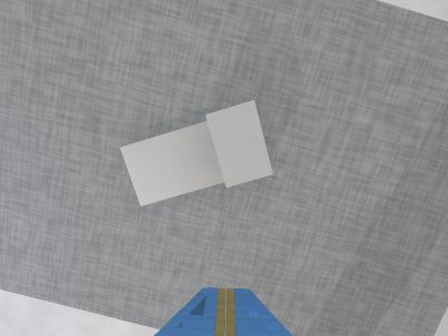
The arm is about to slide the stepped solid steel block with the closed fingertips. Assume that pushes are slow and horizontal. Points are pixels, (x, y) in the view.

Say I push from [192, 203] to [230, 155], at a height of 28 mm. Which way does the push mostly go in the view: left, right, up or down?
up

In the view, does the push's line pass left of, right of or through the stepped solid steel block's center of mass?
Right of it

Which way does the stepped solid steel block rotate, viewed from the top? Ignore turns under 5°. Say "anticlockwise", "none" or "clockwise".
anticlockwise
